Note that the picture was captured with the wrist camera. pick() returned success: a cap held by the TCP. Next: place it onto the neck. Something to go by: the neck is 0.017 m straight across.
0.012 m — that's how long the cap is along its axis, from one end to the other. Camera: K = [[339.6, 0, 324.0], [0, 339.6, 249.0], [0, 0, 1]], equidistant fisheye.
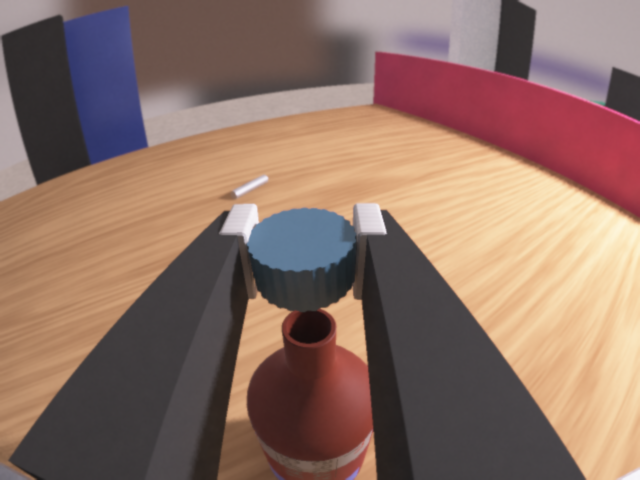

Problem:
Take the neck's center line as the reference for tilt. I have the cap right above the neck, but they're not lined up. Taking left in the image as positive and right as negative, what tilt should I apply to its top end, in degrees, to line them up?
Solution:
-2°
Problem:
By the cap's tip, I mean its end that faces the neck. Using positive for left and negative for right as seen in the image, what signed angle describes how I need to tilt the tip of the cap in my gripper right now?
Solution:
2°
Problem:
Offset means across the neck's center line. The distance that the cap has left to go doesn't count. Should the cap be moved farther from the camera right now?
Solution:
Yes
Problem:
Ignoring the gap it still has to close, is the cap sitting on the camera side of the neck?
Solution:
Yes
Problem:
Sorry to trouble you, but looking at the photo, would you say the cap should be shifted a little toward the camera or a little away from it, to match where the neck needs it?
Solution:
away
